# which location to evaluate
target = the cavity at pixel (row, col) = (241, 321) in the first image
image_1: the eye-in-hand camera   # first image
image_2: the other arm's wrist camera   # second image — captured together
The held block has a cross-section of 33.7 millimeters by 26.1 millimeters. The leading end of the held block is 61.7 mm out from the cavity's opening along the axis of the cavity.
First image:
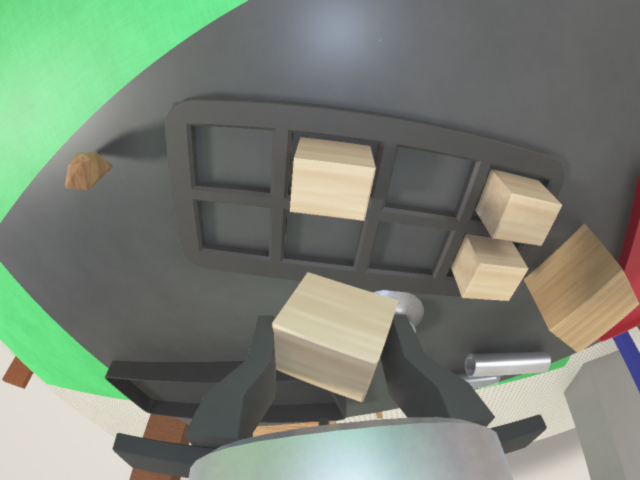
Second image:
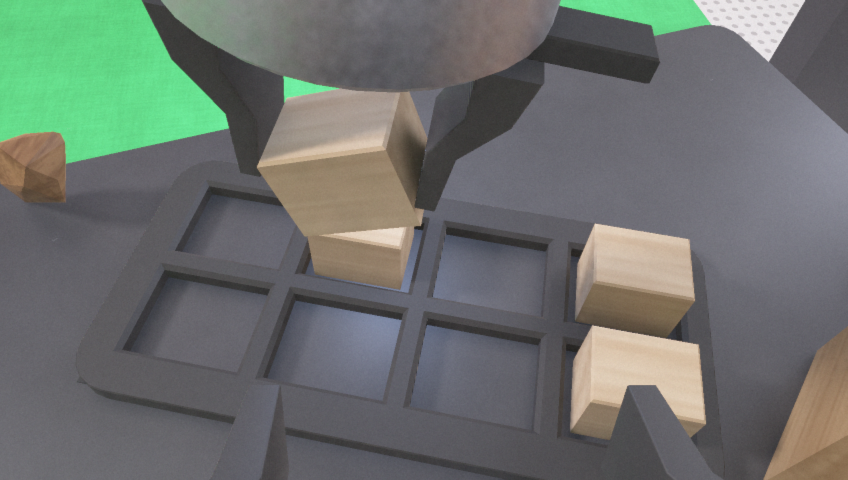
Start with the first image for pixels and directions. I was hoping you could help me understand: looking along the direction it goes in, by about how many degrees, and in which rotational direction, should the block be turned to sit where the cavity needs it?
3° clockwise
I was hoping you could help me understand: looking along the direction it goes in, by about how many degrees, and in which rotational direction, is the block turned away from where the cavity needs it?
3° counterclockwise
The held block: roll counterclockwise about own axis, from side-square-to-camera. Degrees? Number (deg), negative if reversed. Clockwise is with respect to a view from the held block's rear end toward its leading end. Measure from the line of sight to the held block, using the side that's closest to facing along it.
10
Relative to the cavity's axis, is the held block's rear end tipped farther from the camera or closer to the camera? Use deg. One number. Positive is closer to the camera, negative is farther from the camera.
3
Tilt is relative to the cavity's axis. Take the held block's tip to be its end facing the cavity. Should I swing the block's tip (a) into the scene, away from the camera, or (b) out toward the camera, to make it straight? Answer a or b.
b
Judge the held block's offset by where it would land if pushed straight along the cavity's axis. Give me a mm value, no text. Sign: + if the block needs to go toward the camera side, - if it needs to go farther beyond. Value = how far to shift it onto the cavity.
-14.8
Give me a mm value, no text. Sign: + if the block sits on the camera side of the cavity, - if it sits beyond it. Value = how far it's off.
14.8
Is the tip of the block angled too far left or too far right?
Too far right
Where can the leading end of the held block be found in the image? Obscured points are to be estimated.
(348, 310)
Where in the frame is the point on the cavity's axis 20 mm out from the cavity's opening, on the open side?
(320, 265)
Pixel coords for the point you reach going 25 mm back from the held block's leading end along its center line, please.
(323, 360)
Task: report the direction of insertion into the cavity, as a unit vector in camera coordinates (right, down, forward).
[0.06, -0.60, 0.80]
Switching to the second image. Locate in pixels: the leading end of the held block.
(371, 196)
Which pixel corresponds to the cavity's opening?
(335, 342)
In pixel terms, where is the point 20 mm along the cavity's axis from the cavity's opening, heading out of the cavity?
(330, 313)
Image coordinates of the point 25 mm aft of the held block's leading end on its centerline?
(335, 129)
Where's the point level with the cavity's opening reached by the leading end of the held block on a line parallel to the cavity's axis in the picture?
(376, 308)
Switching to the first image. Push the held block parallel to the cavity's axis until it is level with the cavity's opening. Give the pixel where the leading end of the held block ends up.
(346, 219)
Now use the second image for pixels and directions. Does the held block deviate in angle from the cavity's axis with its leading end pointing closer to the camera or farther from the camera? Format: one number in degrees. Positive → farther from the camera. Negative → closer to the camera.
-7
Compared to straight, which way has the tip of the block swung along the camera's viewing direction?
Toward the camera
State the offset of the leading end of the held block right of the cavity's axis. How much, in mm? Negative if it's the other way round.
15.8
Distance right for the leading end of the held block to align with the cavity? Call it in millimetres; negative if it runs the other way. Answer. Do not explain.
-15.8
